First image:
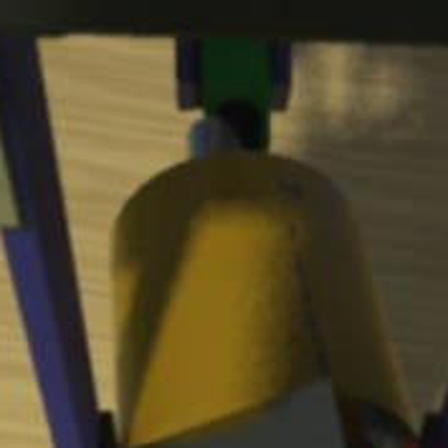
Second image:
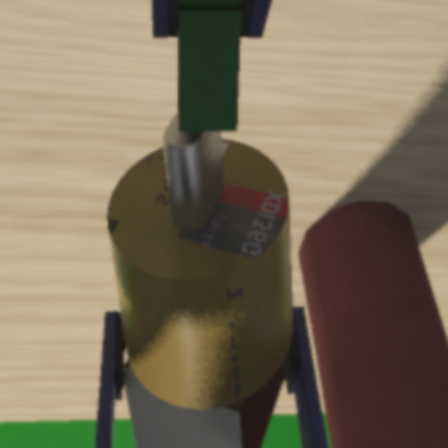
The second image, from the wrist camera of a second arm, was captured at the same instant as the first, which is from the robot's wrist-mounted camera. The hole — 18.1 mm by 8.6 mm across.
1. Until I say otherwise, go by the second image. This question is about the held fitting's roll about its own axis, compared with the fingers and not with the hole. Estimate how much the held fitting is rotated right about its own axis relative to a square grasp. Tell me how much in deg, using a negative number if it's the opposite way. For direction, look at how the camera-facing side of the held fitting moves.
-25

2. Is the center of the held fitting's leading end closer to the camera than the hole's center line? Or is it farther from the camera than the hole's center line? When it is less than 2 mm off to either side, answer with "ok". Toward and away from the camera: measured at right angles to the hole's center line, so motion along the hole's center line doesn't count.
ok

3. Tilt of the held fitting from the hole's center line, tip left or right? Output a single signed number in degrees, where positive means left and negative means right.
+4

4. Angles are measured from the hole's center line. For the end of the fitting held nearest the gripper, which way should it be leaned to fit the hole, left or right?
left

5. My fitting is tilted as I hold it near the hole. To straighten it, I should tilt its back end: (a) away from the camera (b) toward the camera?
b

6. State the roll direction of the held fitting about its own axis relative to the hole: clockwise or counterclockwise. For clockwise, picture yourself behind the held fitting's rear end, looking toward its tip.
Counterclockwise
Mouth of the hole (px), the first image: (237, 148)
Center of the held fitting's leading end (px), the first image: (221, 153)
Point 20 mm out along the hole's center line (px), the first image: (241, 206)
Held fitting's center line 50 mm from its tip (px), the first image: (258, 382)
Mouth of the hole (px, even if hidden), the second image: (205, 109)
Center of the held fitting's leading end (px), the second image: (191, 119)
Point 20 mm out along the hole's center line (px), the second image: (203, 193)
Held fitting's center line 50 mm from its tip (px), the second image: (205, 277)
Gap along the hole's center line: 2 mm
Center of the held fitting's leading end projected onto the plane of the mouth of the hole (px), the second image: (191, 109)
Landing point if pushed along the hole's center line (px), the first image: (220, 147)
